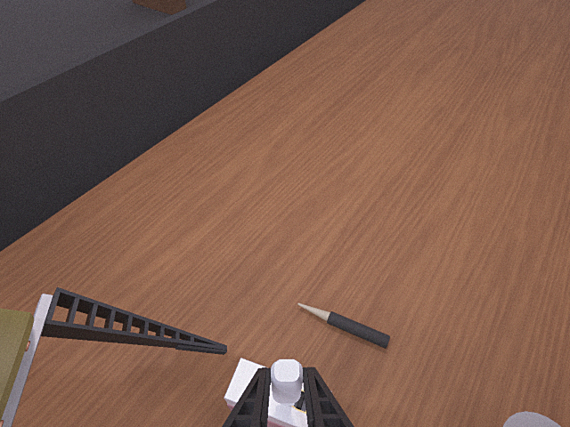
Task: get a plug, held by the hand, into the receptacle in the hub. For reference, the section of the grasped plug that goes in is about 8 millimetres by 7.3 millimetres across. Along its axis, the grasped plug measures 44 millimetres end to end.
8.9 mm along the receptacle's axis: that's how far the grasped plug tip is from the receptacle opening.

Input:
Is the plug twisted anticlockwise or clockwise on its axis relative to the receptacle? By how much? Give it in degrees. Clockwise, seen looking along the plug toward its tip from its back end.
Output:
20.0 degrees anticlockwise
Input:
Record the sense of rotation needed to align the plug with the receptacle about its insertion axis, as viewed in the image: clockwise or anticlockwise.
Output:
clockwise
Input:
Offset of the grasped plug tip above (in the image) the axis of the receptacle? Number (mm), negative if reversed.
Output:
-0.2
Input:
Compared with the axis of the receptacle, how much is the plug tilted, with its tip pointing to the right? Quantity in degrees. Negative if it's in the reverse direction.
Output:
-1.5
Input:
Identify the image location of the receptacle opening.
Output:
[300, 400]
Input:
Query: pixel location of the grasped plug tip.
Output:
[286, 396]
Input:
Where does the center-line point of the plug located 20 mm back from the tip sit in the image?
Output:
[286, 385]
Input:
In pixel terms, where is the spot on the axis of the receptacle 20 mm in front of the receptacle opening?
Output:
[300, 389]
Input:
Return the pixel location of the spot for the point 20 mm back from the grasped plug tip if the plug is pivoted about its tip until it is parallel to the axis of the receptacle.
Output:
[285, 385]
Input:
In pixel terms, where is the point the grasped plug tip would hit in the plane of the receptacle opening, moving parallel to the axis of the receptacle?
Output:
[286, 400]
